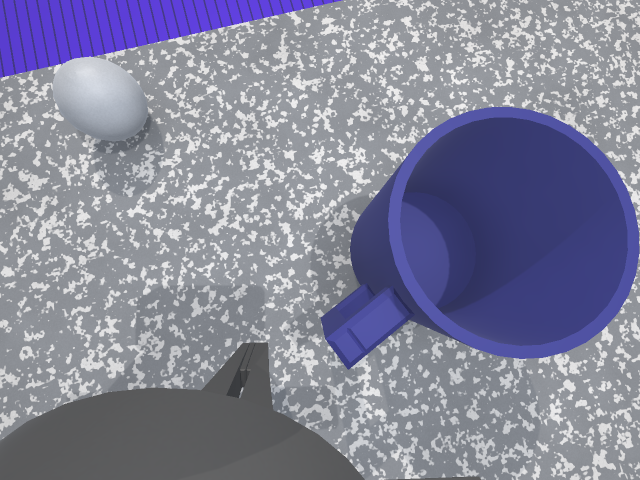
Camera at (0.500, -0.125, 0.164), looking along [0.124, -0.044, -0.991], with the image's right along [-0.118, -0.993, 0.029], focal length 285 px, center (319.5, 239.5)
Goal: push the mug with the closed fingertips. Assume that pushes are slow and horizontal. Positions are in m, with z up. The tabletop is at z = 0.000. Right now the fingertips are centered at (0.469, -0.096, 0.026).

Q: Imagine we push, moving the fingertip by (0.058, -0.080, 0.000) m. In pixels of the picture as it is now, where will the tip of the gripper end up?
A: (405, 210)

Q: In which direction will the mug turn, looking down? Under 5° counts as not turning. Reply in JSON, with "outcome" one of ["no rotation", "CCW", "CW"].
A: {"outcome": "CW"}

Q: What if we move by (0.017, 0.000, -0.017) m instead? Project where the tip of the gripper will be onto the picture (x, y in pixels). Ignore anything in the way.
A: (259, 309)

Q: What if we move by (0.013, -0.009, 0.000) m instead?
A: (272, 319)

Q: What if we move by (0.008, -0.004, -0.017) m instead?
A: (267, 325)
